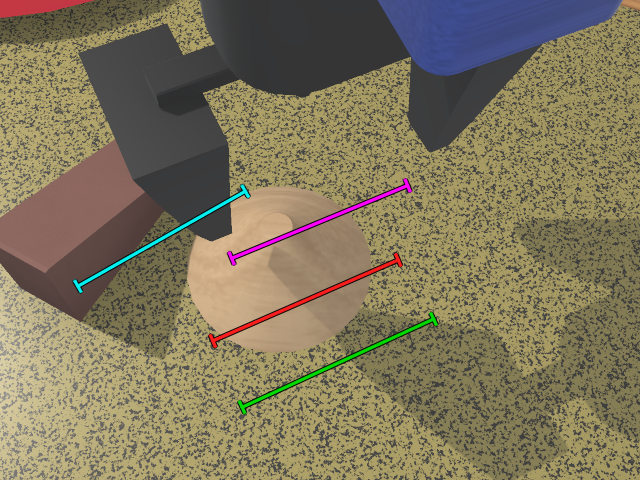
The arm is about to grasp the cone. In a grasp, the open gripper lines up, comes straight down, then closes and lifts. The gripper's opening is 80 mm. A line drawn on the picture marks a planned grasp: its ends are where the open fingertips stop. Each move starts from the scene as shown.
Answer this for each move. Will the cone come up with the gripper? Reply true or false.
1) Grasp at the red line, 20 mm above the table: false
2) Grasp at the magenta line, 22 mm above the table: false
